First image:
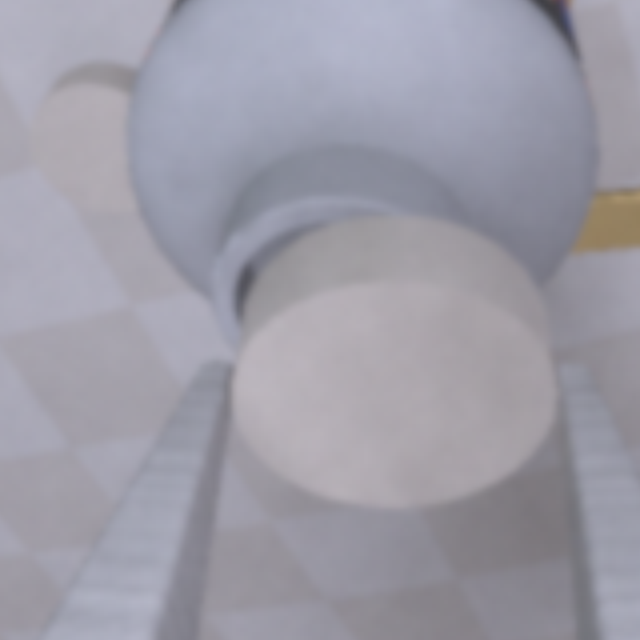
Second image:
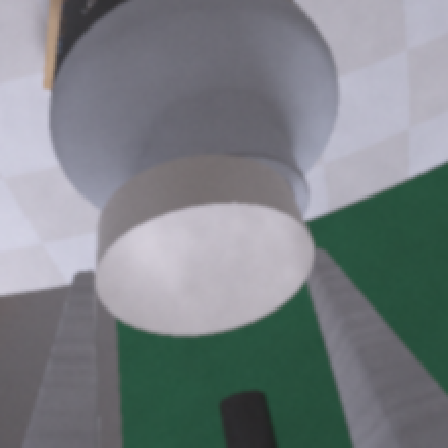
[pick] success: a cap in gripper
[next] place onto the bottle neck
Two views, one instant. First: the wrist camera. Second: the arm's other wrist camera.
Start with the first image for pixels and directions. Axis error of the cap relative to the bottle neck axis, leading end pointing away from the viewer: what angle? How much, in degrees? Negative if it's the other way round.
0
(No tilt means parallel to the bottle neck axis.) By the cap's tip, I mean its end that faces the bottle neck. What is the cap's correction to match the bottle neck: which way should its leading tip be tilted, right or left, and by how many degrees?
Right, 2 degrees
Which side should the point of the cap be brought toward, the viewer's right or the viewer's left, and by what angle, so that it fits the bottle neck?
The viewer's right, 2°
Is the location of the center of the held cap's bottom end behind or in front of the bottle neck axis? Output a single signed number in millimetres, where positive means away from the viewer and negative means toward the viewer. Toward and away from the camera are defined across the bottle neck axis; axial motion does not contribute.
0.9
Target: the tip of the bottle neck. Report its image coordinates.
(343, 310)
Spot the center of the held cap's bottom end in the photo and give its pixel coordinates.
(394, 336)
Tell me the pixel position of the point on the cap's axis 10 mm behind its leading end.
(394, 388)
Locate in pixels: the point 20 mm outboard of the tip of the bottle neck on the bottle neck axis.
(331, 416)
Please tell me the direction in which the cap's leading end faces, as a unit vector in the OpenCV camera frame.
[-0.04, -0.51, 0.86]
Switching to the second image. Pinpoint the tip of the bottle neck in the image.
(227, 220)
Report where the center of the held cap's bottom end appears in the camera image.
(198, 229)
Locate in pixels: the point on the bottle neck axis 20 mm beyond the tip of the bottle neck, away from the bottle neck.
(248, 293)
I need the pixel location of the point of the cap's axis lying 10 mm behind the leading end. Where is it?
(204, 266)
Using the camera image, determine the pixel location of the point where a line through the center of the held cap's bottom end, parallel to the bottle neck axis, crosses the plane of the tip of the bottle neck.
(195, 217)
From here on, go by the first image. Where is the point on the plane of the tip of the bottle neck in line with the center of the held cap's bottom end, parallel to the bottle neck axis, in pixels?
(394, 320)
